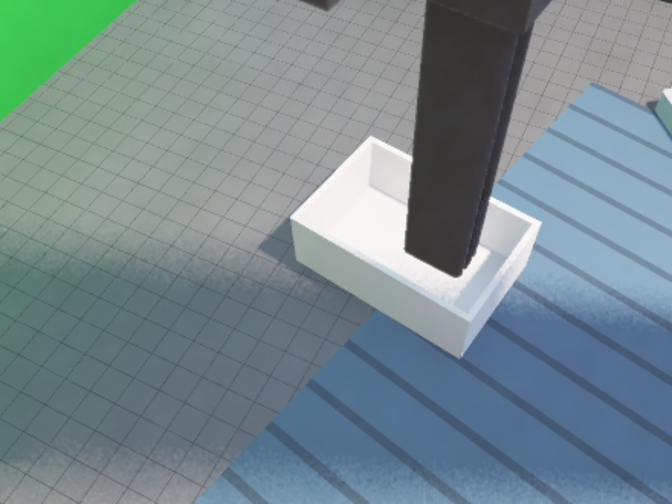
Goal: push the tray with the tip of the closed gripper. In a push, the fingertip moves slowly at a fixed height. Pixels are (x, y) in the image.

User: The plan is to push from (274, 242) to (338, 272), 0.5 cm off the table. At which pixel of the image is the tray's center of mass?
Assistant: (412, 247)

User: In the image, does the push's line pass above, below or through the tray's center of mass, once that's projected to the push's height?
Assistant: Below it

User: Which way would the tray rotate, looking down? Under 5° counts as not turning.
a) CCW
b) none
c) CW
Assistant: a
